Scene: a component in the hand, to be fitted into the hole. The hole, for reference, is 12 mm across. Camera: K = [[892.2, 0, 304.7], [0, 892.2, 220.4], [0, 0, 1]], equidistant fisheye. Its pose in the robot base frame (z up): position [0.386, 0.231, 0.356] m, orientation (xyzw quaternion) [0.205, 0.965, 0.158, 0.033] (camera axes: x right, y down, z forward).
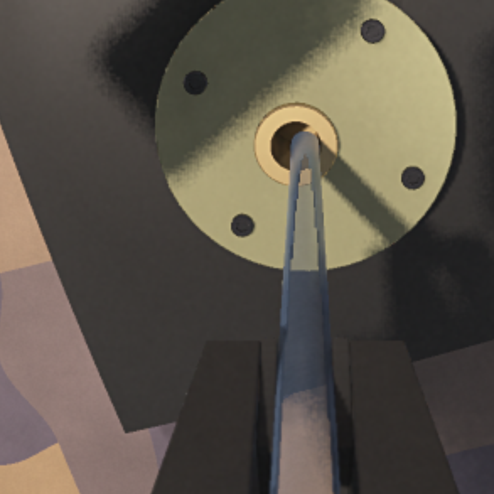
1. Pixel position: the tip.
(305, 144)
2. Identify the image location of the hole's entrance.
(295, 146)
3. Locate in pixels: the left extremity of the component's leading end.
(291, 144)
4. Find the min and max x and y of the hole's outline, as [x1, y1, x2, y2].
[270, 121, 321, 171]
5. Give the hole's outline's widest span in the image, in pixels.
51
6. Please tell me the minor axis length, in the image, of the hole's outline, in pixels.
49
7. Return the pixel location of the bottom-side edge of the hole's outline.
(295, 171)
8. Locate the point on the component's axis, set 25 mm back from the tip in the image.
(305, 174)
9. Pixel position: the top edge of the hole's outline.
(295, 121)
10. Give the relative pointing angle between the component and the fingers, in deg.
21
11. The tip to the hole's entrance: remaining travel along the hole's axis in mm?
Unclear from nearly end-on: probably 0 to 10 mm. A look from the side would help.
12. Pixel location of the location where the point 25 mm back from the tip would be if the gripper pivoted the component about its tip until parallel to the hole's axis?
(305, 173)
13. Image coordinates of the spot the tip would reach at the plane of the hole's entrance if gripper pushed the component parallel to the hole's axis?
(305, 142)
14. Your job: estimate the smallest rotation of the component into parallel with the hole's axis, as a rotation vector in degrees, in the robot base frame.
[0, 0, 0]
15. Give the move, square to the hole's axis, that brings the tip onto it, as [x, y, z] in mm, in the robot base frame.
[2.3, 0.0, 0.0]
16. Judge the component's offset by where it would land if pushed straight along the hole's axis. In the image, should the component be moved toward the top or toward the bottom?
Bottom
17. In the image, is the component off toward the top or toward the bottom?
Top
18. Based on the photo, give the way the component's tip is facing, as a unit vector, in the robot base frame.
[0.00, 0.00, -1.00]
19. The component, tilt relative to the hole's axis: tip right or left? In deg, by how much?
0 deg
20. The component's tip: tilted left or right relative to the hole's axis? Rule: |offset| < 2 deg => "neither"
neither
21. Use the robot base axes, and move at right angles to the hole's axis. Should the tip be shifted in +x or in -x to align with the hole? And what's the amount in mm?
2.3 mm +x
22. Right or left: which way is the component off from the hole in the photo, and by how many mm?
Right, 2.2 mm
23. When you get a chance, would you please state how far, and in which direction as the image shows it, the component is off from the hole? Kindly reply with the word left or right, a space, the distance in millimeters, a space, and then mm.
right 2.2 mm
